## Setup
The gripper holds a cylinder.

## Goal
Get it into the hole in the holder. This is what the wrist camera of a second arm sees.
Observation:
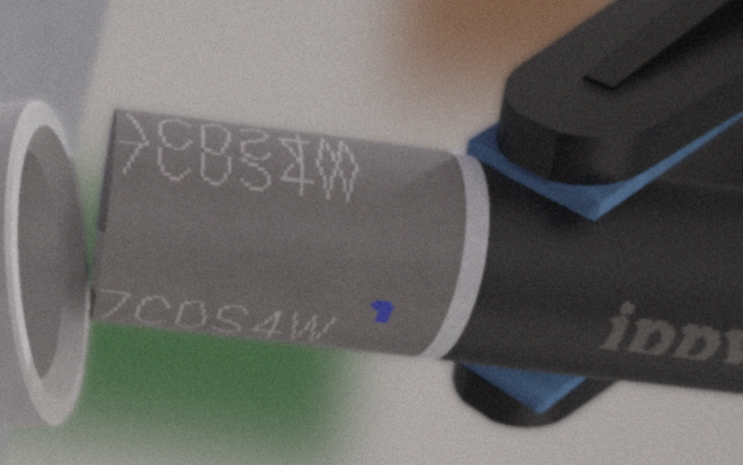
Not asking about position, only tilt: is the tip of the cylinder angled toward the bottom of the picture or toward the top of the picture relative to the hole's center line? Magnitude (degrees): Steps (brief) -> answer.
Tip at (102, 215)
50 mm back along its center line: (606, 276)
If it were straight, that would be at (670, 181)
The difference has a component of 94.5 px toward the bottom of the picture
At about 10.94 px/mm, that's 94.5 / 10.94 = 8.6 mm
Its rear end leans asin(8.6 / 50) = 10° that way, so its tip points toward the top of the picture
Final answer: Up, 10°
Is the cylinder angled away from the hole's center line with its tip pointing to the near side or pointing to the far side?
Near side
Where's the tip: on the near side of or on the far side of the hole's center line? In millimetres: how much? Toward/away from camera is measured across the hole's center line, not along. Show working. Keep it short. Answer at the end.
Tip at (102, 215), hole at (55, 265)
Gap along the axis ≈ 3.2 mm
Pushed straight in, it lands at (69, 217)
Its miss has a component of 16.6 px to the far side
Scale that way ≈ 2.5 px/mm
Offset = 16.6 / 2.5 = 6.6 mm
Final answer: Far side, 6.6 mm
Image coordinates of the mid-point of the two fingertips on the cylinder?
(503, 285)
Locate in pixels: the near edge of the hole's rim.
(25, 269)
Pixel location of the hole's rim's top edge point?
(48, 148)
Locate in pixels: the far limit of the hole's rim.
(80, 261)
